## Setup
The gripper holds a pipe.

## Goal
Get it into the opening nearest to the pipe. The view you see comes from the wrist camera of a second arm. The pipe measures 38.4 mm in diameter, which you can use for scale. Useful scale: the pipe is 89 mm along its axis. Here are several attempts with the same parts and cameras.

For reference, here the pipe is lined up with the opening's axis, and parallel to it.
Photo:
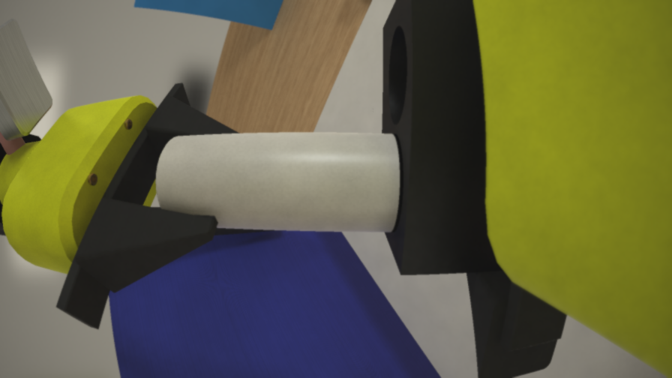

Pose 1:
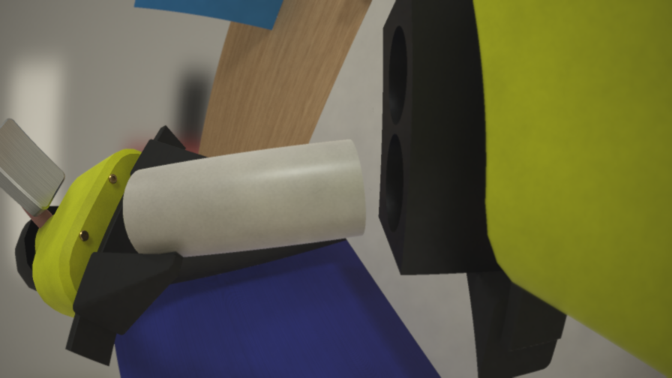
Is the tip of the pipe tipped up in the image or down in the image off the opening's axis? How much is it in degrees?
8° up
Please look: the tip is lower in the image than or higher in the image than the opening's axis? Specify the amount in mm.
2 mm lower
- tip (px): (354, 187)
